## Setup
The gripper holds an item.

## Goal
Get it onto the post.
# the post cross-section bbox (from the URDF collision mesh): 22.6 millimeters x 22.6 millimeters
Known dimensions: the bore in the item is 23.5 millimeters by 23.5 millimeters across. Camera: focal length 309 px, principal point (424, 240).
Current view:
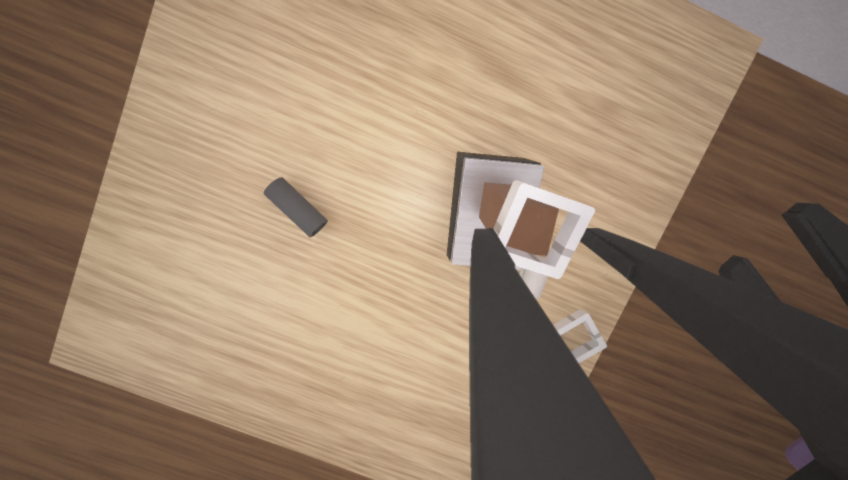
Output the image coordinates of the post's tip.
(528, 230)
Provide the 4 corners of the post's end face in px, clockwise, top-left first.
(508, 204), (559, 209), (547, 255), (499, 251)
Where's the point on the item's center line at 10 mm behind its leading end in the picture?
(541, 233)
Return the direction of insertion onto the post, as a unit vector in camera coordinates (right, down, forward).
[0.00, -0.34, 0.94]
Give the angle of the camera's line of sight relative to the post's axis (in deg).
26°
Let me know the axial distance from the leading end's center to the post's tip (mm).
3.8 mm
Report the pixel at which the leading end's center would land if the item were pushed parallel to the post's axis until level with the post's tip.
(530, 224)
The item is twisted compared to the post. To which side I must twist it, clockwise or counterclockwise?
Counterclockwise
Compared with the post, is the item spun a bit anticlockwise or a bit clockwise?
clockwise
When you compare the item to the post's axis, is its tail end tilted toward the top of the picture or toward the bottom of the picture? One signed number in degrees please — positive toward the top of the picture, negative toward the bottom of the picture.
2
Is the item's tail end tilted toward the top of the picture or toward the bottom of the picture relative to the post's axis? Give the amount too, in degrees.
Up, 2°
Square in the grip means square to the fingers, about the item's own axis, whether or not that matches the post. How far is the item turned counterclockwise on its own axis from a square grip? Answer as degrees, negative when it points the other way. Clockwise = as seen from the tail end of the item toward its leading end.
-19
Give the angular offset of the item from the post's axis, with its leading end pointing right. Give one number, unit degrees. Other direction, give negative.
-1
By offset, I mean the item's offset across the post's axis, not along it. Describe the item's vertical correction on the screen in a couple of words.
Move it down
